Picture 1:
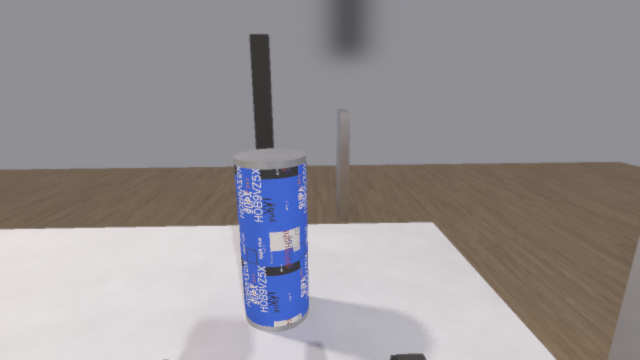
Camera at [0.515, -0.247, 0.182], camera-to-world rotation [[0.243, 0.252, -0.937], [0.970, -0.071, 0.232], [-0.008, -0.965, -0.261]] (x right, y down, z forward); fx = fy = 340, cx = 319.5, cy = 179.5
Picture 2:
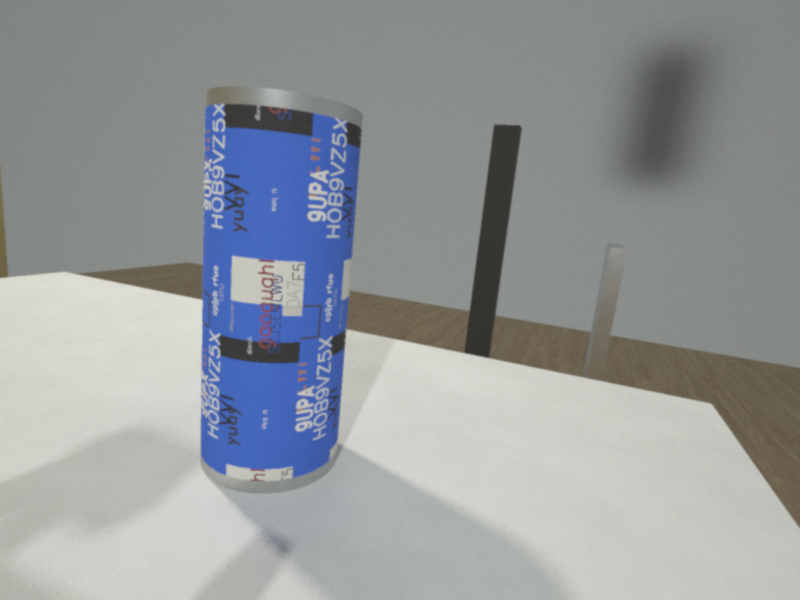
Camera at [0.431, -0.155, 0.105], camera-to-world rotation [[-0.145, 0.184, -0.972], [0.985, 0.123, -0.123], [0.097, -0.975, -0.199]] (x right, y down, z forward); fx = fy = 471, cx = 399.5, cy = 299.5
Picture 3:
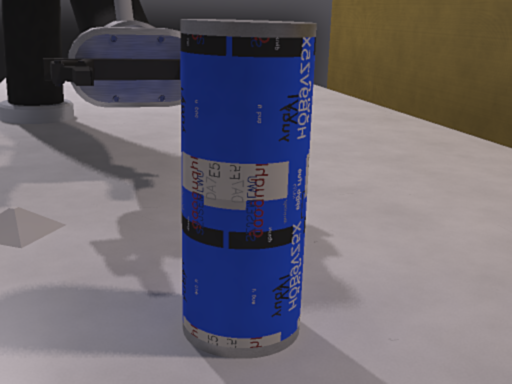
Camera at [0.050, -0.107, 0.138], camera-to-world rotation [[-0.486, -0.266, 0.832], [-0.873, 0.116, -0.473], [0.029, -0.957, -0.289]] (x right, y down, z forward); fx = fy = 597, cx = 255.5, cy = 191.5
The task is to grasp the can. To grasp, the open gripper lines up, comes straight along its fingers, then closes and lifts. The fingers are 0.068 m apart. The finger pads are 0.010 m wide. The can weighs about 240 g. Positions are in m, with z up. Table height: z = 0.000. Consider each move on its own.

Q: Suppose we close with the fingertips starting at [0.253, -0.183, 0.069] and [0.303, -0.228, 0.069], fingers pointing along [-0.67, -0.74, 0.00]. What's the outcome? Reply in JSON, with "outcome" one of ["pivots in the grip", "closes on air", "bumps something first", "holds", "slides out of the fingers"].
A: {"outcome": "slides out of the fingers"}

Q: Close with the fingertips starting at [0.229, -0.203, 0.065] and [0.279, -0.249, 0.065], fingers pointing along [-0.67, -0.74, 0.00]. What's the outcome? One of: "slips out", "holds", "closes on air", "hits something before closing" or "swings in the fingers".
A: holds

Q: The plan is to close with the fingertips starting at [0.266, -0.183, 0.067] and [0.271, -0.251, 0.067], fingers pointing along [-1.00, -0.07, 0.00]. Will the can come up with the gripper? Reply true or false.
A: true
